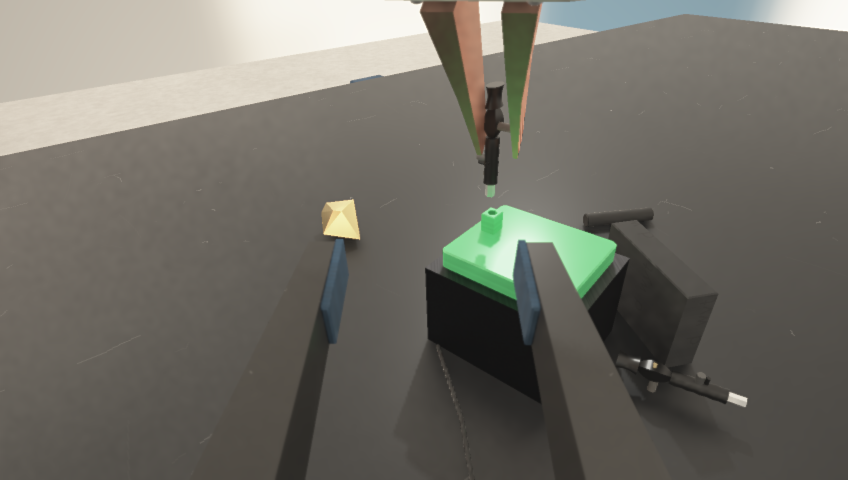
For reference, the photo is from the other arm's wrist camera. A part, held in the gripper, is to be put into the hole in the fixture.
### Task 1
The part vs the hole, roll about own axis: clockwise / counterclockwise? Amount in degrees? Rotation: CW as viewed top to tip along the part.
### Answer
Hard to tell from this view: probably between 7 degrees clockwise and 41 degrees counterclockwise. I'd look again from closer, or from another side.

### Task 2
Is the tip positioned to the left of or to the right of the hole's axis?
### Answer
left

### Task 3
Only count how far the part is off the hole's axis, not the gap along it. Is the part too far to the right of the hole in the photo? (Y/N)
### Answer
N

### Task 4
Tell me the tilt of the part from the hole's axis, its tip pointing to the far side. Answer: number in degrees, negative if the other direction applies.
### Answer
0
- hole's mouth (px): [492, 212]
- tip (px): [489, 195]
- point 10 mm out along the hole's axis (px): [493, 194]
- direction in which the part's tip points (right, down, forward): [0.03, 0.84, 0.55]
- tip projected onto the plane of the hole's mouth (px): [488, 212]
